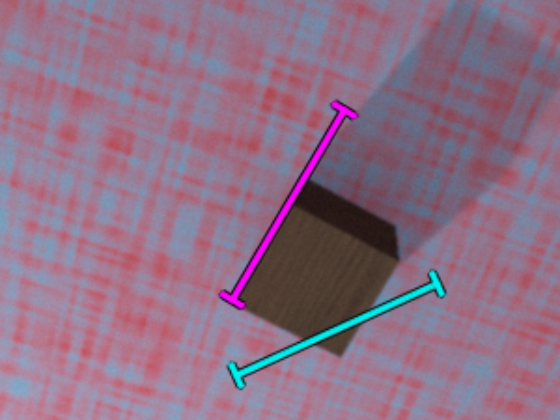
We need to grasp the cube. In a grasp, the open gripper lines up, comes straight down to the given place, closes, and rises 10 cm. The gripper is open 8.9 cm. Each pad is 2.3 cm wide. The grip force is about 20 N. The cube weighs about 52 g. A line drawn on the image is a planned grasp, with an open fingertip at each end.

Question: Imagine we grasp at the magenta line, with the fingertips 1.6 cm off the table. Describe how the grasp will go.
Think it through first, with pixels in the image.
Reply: Open fingertips: [232, 299] and [344, 110]
Way in: clear.
The fingers overlap it by 2.8 cm from their tips.
Width at the pads: 4.4 cm
Once gripped, the pads press on it head-on.
Weight: about 52 g
Center of mass: [320, 263], 1.9 cm horizontally from the middle of where it's gripped
The pads can hold that.
Answer: It's held firmly, and lifts cleanly.
